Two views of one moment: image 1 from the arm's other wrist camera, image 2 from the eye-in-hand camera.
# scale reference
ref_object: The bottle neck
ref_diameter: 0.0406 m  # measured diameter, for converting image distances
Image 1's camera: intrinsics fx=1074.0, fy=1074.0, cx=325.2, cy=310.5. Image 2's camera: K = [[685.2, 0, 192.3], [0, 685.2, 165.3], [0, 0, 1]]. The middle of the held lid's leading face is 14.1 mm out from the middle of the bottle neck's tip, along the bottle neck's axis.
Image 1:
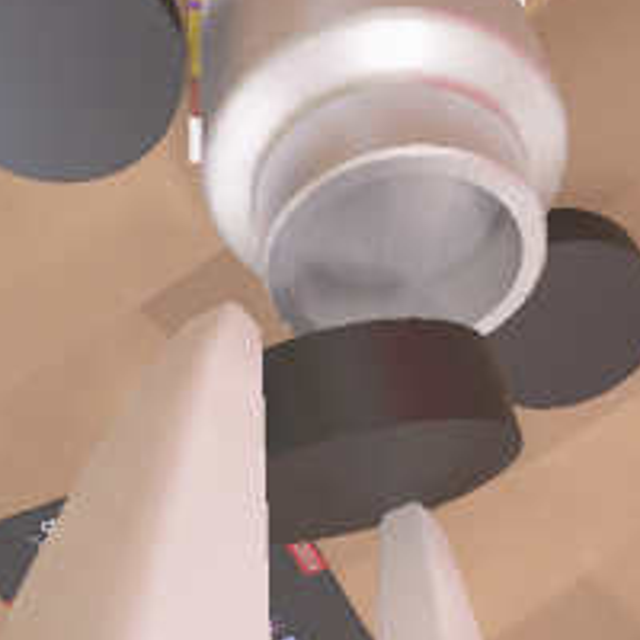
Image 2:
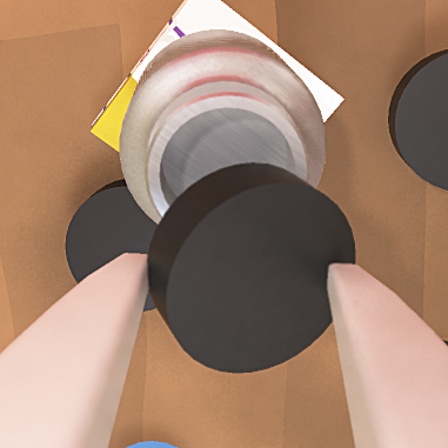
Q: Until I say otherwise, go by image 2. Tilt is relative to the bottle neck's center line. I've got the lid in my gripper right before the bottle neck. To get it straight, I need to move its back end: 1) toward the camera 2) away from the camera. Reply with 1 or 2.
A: 1
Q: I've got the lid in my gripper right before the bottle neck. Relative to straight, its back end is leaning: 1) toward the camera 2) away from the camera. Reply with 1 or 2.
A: 2
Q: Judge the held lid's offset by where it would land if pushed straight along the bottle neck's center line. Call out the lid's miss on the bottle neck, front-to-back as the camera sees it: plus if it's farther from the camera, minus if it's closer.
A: +15.1 mm
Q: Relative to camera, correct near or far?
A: Near
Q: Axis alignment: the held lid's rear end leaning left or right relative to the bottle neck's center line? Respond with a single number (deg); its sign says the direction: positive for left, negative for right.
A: -20
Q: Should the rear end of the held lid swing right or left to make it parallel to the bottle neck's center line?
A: Left
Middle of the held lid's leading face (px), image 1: [333, 395]
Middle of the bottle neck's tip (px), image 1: [405, 267]
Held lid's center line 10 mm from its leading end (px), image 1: [351, 463]
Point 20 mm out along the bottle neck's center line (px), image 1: [427, 373]
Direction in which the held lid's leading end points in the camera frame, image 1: [-0.23, -0.87, 0.43]
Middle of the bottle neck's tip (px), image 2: [227, 174]
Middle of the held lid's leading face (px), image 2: [238, 254]
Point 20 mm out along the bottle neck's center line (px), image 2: [232, 202]
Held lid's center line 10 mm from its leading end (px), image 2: [258, 274]
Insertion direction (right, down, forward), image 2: [-0.01, -0.29, 0.96]
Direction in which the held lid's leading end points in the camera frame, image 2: [-0.36, -0.32, 0.88]
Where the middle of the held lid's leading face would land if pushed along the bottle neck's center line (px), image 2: [234, 231]
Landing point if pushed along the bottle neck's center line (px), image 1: [325, 322]
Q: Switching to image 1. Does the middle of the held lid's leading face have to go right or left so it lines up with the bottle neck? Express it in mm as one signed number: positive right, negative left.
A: +12.7
